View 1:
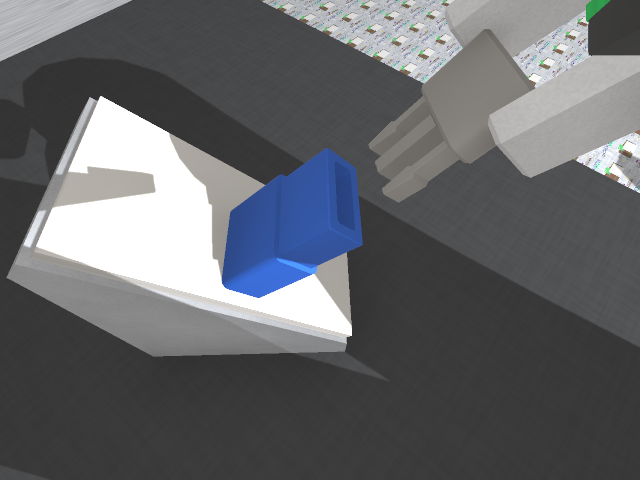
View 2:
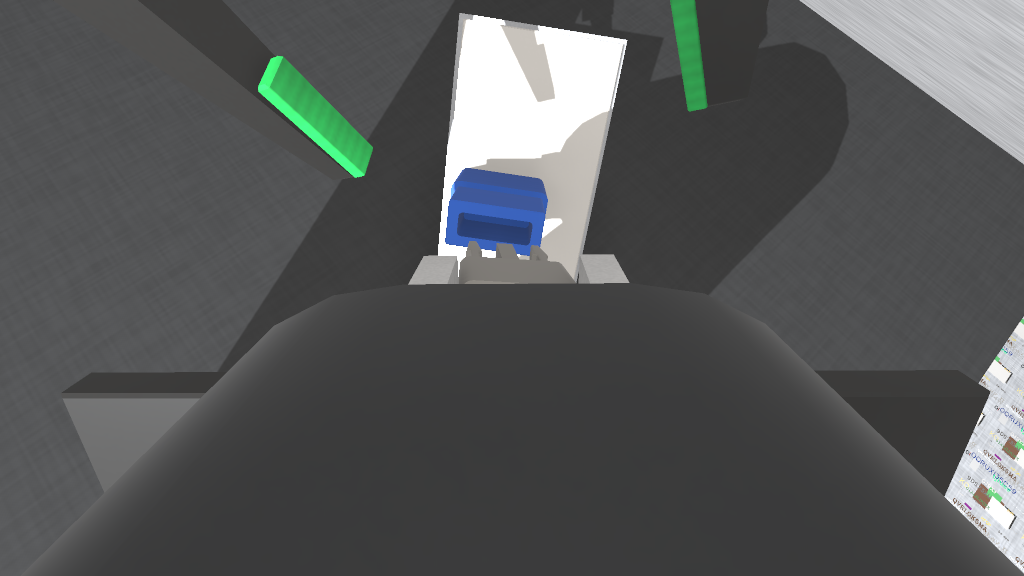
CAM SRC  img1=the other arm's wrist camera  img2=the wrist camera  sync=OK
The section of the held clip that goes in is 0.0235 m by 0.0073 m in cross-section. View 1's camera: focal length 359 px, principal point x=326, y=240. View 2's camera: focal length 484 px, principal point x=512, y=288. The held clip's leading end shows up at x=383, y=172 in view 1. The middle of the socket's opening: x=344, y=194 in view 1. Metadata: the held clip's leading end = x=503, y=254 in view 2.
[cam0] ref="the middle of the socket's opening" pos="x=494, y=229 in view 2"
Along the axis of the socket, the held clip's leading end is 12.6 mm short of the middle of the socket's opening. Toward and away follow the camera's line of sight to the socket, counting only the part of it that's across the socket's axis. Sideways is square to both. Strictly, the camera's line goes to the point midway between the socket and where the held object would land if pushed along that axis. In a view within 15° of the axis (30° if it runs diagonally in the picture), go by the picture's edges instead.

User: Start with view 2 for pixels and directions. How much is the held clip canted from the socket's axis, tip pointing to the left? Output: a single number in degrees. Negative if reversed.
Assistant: +7

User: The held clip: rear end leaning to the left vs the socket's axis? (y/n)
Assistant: no

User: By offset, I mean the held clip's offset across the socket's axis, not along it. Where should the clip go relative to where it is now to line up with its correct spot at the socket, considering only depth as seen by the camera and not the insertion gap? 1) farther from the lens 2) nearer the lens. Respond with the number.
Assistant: 2

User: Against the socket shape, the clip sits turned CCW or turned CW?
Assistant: CCW

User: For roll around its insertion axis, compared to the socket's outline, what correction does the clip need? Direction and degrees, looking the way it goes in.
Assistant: Clockwise 2°

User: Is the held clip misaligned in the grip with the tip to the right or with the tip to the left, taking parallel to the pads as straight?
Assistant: left

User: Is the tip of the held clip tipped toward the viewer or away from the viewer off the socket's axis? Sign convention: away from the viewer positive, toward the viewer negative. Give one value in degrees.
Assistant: +4

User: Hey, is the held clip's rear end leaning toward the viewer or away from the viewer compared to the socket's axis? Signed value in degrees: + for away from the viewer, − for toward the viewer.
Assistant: -4

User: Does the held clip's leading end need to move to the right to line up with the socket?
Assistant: no

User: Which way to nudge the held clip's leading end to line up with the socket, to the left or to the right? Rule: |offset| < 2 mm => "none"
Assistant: left

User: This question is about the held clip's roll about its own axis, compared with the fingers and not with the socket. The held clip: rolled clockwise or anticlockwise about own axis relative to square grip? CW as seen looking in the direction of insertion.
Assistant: clockwise
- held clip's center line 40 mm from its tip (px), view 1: x=506, y=73
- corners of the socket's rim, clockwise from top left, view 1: x=334, y=159, x=350, y=170, x=355, y=231, x=337, y=222
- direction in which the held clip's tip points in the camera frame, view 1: [-0.66, 0.49, 0.57]
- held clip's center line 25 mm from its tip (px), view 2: x=512, y=280
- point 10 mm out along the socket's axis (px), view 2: x=493, y=237
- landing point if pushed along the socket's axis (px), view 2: x=504, y=242
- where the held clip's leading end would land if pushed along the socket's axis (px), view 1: x=352, y=190
